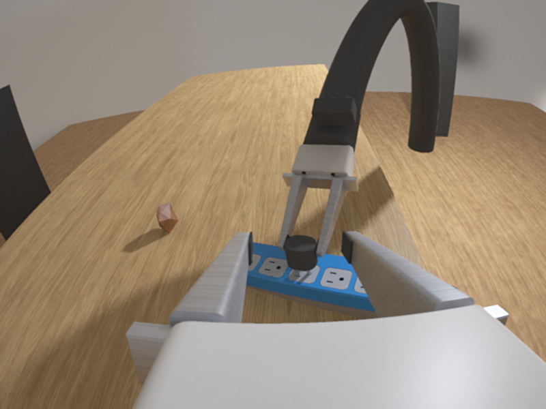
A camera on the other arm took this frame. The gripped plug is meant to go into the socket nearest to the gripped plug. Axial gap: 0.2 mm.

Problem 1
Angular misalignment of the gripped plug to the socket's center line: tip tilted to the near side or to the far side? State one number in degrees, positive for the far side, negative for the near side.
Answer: 0
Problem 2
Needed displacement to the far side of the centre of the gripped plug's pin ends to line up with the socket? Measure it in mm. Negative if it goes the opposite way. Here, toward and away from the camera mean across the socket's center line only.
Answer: +0.2
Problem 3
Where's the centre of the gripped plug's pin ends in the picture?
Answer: (303, 272)
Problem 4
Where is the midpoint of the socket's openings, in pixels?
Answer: (304, 272)
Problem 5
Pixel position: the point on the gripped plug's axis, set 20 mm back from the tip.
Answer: (302, 259)
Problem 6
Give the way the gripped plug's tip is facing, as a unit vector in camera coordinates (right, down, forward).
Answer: [0.17, 0.83, 0.52]
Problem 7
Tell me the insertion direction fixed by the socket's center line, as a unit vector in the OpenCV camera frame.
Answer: [0.18, 0.83, 0.53]
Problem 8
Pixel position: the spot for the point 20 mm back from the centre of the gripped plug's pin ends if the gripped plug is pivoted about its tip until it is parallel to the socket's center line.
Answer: (301, 259)
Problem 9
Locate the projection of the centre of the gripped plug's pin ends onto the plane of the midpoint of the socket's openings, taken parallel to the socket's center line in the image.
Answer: (303, 272)
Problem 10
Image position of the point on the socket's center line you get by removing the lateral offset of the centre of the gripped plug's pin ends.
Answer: (303, 272)
